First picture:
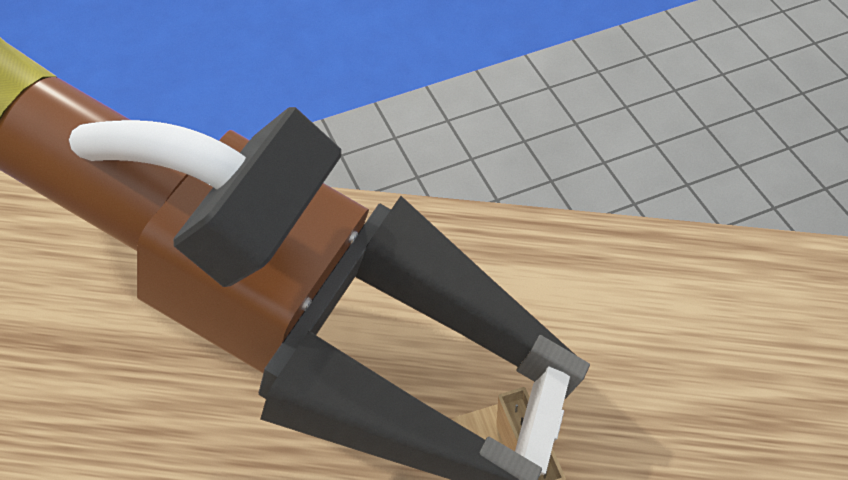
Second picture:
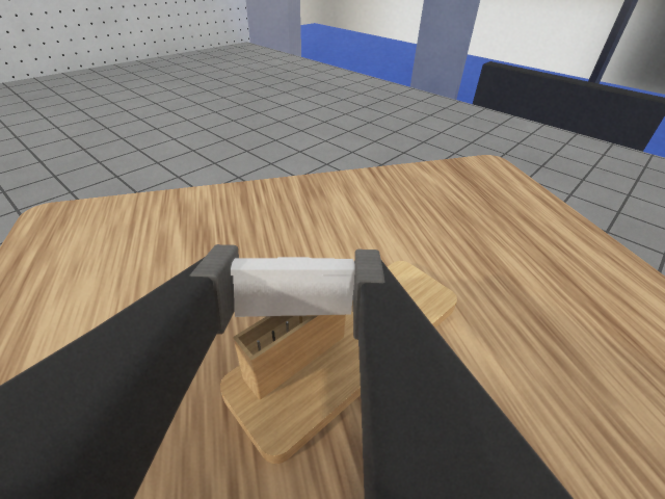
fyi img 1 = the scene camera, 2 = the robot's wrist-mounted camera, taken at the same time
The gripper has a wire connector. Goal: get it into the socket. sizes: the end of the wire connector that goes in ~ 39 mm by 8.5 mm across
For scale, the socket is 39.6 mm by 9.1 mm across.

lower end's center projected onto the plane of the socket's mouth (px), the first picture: (530, 436)
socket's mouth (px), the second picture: (293, 315)
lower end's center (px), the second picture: (293, 309)
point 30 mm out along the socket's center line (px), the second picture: (289, 250)
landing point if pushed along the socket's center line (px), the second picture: (294, 315)
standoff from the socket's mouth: 3.1 mm
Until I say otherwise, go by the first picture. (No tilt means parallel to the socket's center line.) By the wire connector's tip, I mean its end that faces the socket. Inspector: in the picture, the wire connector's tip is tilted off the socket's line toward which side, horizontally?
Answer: Left
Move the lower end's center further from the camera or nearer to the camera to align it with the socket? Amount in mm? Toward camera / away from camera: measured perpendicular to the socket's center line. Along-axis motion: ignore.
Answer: 0.1 mm further
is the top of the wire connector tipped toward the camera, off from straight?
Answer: yes
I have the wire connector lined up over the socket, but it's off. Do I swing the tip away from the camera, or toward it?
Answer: Toward the camera.
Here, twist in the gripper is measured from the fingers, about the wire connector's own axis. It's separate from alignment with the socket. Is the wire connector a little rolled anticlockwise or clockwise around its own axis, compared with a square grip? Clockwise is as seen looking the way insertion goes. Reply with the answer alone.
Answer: anticlockwise
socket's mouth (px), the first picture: (531, 436)
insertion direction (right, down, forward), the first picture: [0.03, 0.61, 0.79]
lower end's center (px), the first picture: (531, 432)
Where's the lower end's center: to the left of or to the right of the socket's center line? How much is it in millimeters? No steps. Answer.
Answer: 0.1 mm left
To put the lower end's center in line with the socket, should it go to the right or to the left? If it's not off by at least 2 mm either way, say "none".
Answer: none
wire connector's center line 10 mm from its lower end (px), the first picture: (540, 424)
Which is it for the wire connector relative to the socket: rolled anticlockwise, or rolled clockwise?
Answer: clockwise
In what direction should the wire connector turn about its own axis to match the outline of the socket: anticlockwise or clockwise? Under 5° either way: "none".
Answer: anticlockwise
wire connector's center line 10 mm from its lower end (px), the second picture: (294, 283)
